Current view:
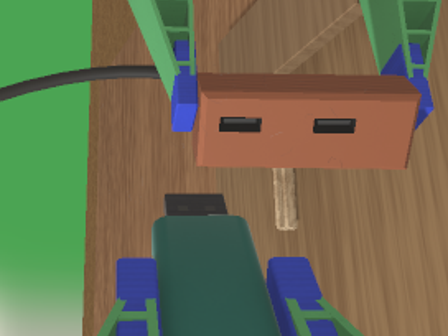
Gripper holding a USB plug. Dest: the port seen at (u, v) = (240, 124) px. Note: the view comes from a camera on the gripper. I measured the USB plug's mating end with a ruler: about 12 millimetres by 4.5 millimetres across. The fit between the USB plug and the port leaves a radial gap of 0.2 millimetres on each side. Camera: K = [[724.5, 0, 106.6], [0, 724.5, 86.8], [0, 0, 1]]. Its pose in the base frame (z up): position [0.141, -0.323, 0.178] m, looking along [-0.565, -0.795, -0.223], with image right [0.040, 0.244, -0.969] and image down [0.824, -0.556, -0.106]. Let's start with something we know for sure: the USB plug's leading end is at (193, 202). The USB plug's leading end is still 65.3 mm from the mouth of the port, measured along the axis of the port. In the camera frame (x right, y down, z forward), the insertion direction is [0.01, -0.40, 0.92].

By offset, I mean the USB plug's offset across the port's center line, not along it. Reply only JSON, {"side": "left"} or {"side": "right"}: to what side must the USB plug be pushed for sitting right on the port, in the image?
{"side": "right"}

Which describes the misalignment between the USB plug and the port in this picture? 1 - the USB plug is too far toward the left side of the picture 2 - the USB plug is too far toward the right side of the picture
1

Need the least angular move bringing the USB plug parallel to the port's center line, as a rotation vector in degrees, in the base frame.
[0, 0, 0]

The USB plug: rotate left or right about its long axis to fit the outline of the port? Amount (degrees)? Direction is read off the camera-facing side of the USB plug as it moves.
Right, 1°

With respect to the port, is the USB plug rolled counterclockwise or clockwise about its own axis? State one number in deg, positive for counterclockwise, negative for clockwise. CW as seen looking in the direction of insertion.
1

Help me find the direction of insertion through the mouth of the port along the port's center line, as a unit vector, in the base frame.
[-0.84, -0.51, -0.17]

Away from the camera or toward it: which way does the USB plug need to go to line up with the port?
away

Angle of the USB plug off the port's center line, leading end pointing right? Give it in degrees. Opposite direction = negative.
0

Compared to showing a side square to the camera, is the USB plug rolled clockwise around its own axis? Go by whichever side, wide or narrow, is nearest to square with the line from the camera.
Yes

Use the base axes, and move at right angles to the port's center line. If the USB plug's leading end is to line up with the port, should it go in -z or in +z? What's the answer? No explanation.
-z

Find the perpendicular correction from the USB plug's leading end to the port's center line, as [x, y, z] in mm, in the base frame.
[8.7, -6.6, -23.0]

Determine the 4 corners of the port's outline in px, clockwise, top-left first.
(220, 116), (262, 117), (260, 132), (218, 131)

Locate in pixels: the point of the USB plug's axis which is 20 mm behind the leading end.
(204, 262)

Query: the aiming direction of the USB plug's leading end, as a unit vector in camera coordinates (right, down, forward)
[0.01, -0.40, 0.92]

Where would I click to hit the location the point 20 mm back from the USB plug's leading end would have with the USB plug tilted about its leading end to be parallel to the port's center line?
(204, 262)

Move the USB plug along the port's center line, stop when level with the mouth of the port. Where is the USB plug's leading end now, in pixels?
(171, 79)
